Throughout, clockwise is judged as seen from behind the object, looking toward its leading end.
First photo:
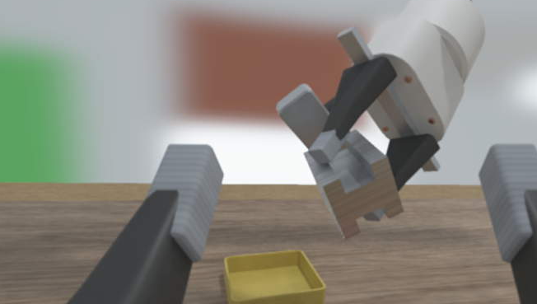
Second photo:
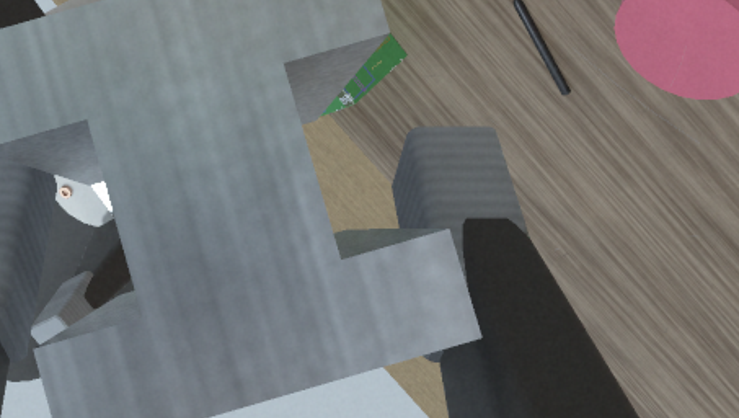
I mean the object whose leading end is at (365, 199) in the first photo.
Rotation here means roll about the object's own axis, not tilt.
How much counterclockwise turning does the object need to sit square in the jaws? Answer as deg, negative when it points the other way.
-16
